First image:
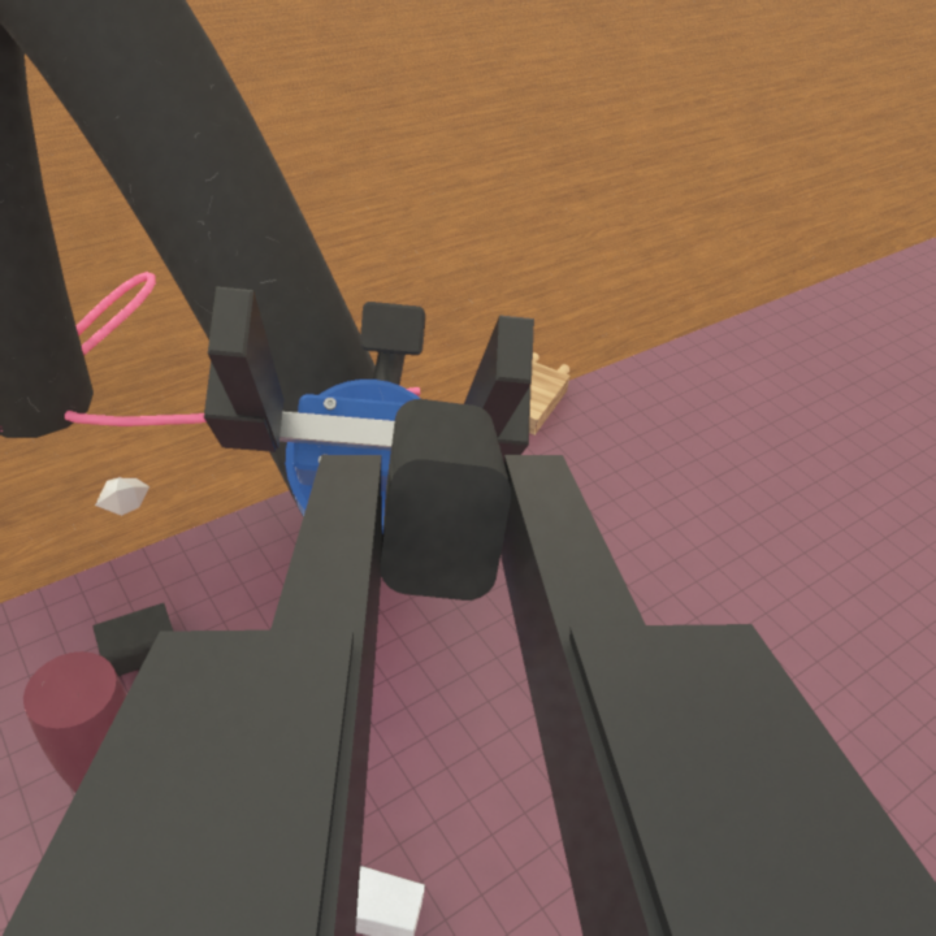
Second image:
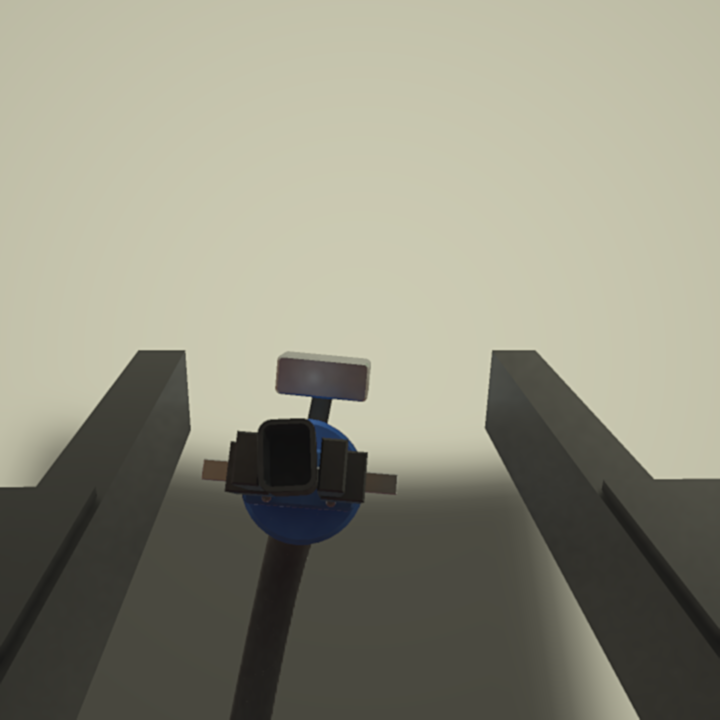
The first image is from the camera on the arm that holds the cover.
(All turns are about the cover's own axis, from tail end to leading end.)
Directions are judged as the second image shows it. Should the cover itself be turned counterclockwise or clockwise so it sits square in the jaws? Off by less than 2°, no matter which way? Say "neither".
Clockwise
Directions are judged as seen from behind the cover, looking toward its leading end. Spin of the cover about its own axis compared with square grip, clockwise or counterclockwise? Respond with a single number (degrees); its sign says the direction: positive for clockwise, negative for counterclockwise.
+7
